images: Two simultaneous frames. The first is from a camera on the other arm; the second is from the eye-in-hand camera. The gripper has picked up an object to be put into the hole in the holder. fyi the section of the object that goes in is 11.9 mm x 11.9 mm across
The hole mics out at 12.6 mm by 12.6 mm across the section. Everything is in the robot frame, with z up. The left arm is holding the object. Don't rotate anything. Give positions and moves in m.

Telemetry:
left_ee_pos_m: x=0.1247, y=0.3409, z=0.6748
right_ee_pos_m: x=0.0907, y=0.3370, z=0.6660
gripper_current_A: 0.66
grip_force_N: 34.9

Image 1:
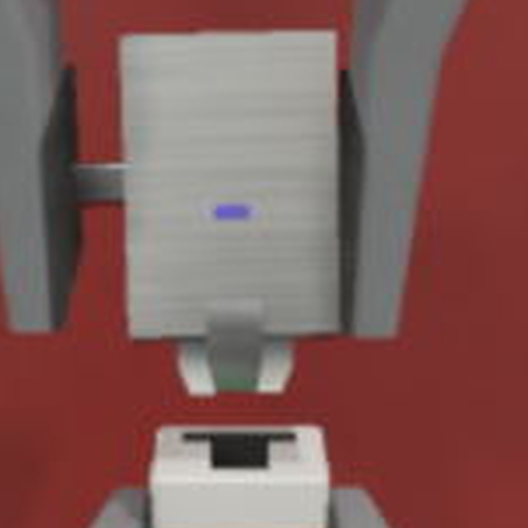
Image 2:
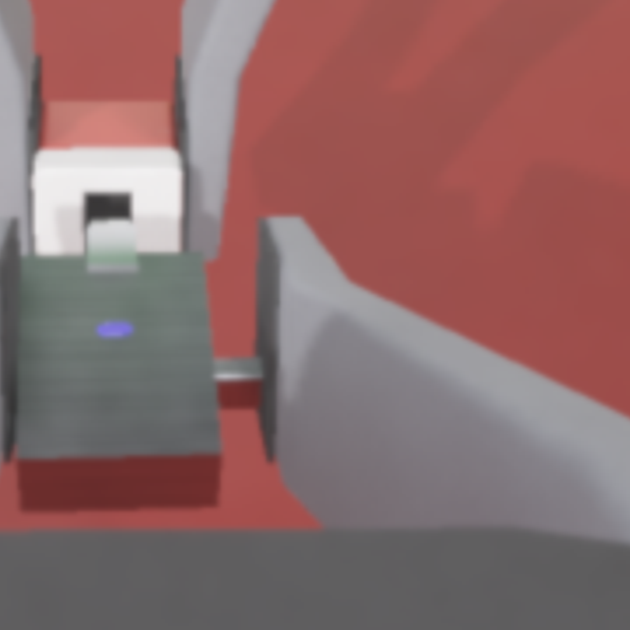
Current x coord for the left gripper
0.1247 m
